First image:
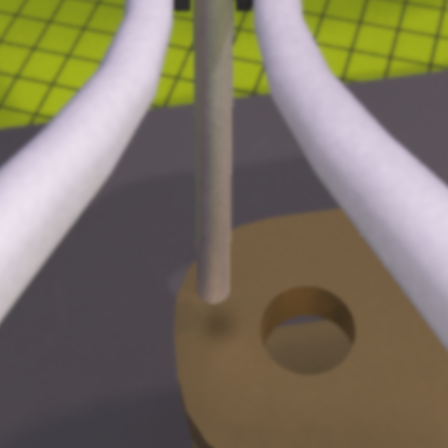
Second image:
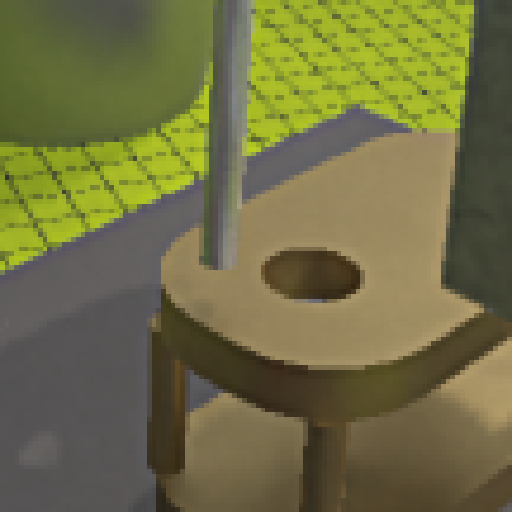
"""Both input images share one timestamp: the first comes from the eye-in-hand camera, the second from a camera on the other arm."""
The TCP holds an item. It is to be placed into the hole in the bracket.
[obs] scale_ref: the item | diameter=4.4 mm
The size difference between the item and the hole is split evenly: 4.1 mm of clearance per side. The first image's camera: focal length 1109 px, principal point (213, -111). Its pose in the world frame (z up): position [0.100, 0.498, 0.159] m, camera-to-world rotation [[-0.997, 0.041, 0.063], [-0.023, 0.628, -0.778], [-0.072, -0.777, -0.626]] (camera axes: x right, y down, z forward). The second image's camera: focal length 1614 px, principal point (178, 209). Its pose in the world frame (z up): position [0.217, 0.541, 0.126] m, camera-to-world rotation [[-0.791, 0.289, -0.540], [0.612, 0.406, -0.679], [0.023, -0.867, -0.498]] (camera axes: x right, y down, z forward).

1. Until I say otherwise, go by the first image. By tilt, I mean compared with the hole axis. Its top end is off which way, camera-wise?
Away from the camera.
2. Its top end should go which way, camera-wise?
Toward the camera.
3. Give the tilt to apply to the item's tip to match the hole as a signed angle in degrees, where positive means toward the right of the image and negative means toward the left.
+4.2°
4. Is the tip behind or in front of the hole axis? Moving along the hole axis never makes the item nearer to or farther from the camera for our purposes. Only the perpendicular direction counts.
behind
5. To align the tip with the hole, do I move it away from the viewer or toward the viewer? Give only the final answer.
toward
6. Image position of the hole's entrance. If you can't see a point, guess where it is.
(307, 329)
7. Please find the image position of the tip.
(213, 289)
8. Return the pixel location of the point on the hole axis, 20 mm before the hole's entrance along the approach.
(304, 242)
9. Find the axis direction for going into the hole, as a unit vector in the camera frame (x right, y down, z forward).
[0.07, 0.78, 0.63]
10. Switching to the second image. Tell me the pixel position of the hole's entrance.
(312, 274)
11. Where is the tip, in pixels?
(218, 261)
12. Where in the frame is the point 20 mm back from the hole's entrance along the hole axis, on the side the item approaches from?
(323, 129)
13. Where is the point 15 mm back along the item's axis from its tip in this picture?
(225, 145)
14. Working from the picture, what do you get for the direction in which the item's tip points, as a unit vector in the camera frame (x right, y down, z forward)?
[-0.04, 0.91, 0.42]
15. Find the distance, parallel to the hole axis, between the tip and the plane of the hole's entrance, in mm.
4.6 mm
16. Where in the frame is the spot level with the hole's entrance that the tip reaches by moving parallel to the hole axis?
(217, 294)
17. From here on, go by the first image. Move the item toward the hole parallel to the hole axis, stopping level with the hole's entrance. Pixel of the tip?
(215, 307)
